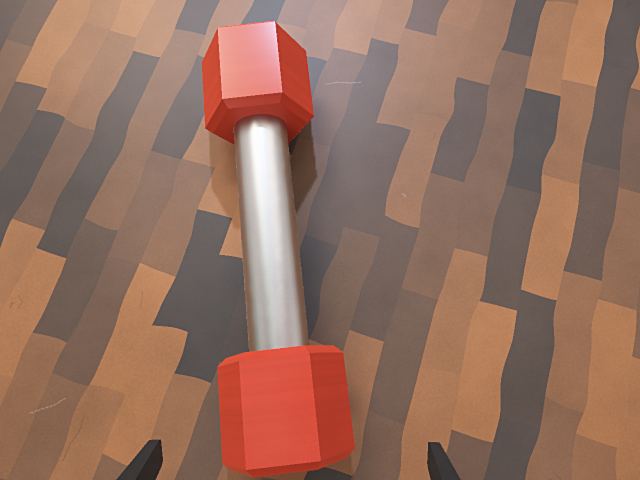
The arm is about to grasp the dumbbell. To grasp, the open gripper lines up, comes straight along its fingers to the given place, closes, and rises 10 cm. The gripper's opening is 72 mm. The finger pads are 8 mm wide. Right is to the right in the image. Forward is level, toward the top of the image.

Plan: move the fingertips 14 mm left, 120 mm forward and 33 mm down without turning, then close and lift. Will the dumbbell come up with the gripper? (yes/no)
no

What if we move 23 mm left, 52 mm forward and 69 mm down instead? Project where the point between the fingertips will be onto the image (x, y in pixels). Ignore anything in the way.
[254, 300]

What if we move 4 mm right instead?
[310, 451]
